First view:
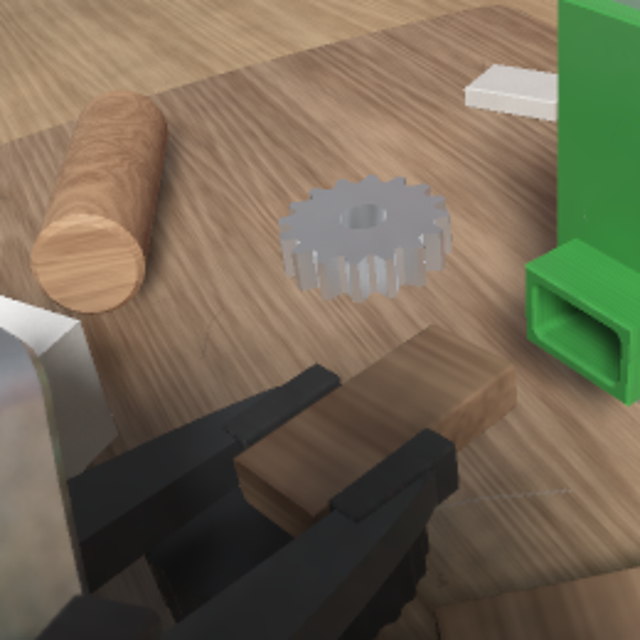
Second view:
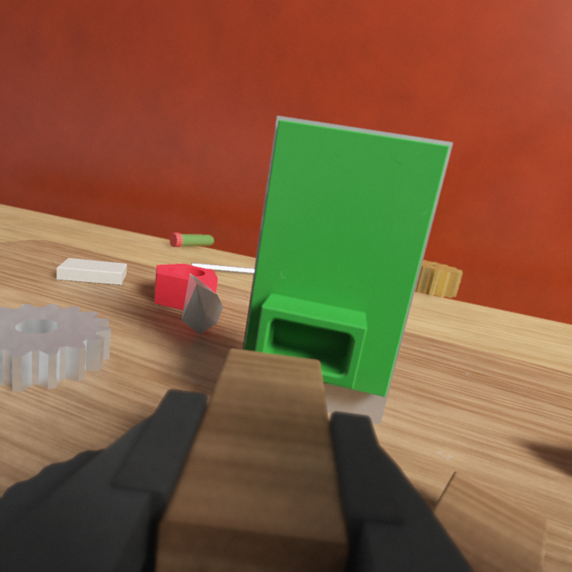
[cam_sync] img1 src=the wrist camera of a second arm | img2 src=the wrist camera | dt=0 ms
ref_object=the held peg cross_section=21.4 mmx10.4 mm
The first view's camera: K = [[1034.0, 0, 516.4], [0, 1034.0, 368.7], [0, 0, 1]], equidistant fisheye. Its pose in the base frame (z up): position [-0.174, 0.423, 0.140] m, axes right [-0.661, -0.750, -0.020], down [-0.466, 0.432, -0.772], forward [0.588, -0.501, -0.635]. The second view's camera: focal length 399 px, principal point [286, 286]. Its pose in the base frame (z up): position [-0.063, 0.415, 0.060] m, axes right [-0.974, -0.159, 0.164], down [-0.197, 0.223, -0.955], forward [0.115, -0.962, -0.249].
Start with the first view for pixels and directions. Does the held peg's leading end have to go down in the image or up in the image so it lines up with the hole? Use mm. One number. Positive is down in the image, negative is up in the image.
5
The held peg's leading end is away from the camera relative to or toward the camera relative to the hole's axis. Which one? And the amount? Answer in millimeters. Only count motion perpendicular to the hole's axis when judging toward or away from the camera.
4 mm away
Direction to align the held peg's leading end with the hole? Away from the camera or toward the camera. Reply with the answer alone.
toward
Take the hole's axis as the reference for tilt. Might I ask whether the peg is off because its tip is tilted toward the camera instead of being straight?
No
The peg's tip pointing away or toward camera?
away
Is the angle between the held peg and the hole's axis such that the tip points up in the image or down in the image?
up
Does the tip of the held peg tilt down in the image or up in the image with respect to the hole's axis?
up
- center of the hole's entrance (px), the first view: [574, 335]
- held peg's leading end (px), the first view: [473, 364]
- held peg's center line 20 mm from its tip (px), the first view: [398, 419]
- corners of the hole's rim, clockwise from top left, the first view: [534, 284], [619, 336], [616, 387], [535, 333]
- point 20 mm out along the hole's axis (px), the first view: [497, 379]
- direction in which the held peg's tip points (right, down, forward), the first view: [0.65, -0.49, 0.58]
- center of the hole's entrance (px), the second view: [307, 348]
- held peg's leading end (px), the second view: [272, 374]
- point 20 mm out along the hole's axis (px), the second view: [298, 380]
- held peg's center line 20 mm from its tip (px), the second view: [266, 424]
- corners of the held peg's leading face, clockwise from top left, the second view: [228, 347], [320, 360], [313, 400], [224, 388]
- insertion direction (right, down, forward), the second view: [0.16, -0.22, 0.96]
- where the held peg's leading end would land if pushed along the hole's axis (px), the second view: [286, 342]
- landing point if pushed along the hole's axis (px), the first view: [553, 320]
